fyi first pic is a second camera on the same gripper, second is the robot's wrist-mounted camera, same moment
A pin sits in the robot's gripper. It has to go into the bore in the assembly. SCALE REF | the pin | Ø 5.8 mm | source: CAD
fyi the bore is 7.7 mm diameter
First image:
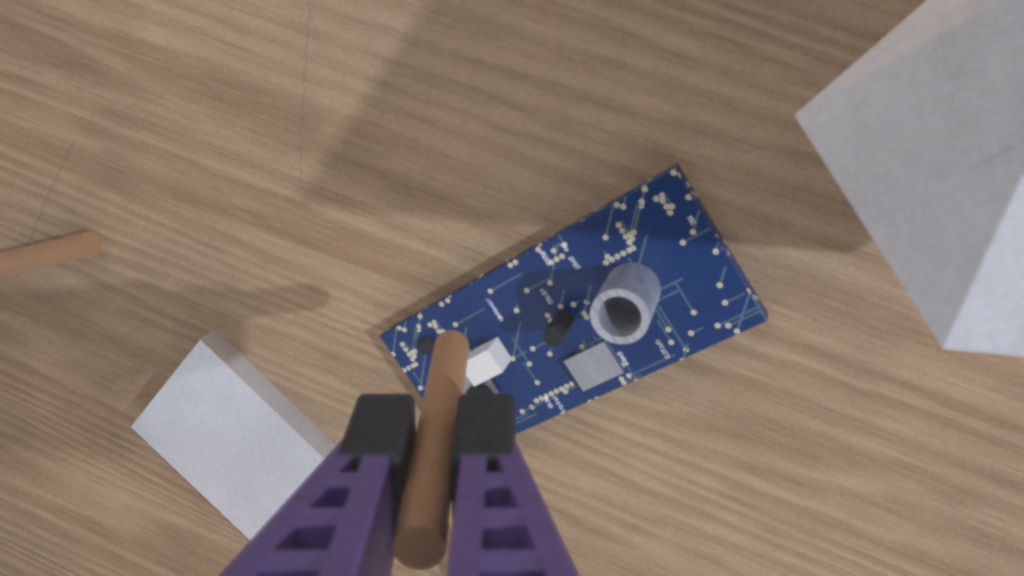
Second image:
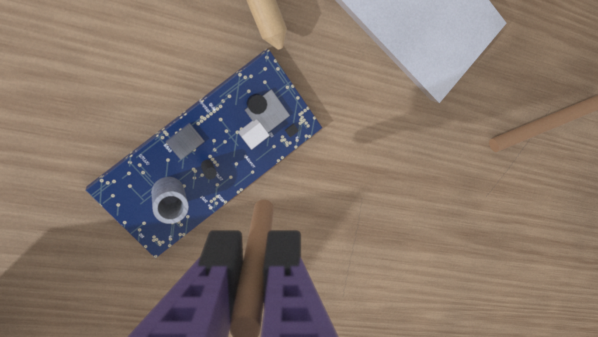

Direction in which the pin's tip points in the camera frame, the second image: [0.00, -0.35, 0.94]
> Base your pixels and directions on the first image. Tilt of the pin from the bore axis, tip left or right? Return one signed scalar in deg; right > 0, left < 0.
-17.3
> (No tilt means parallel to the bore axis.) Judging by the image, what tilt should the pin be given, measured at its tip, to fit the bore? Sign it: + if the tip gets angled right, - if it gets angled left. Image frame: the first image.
17.3°
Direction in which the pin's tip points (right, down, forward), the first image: [0.00, -0.35, 0.94]
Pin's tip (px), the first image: (451, 346)
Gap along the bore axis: 0.0147 m
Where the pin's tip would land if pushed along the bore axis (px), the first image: (480, 312)
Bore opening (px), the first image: (619, 316)
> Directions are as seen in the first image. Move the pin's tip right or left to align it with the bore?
Right
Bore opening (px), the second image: (170, 207)
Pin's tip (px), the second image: (264, 208)
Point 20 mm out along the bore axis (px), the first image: (595, 367)
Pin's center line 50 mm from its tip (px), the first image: (421, 530)
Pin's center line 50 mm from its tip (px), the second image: (246, 318)
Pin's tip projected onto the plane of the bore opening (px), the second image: (253, 190)
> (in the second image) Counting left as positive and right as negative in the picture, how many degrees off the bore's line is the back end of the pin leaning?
17.2°
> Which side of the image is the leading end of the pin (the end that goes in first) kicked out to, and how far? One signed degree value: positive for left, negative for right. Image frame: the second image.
-17.2°
